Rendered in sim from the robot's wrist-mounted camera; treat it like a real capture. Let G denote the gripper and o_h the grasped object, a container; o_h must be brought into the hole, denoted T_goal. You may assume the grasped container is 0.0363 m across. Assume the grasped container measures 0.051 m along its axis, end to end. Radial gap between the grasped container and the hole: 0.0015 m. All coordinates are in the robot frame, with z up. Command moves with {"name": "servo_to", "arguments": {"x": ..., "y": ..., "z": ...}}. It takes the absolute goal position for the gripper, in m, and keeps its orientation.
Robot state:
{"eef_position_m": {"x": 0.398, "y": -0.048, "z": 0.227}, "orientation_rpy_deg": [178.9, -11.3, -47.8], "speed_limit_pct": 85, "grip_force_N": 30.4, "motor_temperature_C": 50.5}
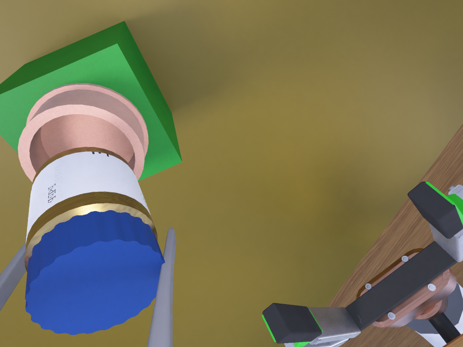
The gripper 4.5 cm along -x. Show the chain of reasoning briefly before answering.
Now at {"x": 0.398, "y": -0.048, "z": 0.227}
Move by {"x": -0.045, "y": 0.000, "z": 0.000}
x: 0.398 - 0.045 = 0.353
y: -0.048 + 0.000 = -0.048
z: 0.227 + 0.000 = 0.227
Final answer: {"name": "servo_to", "arguments": {"x": 0.353, "y": -0.048, "z": 0.227}}
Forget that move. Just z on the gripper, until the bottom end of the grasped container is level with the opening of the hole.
{"name": "servo_to", "arguments": {"x": 0.398, "y": -0.048, "z": 0.215}}
